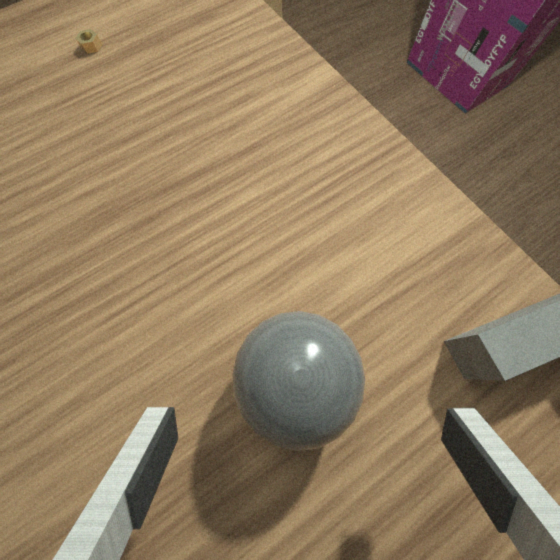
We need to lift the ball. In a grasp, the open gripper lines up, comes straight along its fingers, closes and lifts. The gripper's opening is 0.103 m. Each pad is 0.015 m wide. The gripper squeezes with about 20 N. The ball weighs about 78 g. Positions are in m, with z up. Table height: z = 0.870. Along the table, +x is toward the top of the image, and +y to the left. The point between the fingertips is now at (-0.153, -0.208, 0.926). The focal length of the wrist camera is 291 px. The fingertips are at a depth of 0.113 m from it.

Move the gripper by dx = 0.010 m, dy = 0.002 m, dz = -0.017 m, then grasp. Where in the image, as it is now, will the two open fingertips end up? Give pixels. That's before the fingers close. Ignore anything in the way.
(187, 391) and (414, 392)

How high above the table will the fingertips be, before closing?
0.039 m

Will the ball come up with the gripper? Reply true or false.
true

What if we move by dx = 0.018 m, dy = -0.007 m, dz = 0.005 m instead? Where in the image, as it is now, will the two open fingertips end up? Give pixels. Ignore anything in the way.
(196, 374) and (461, 374)
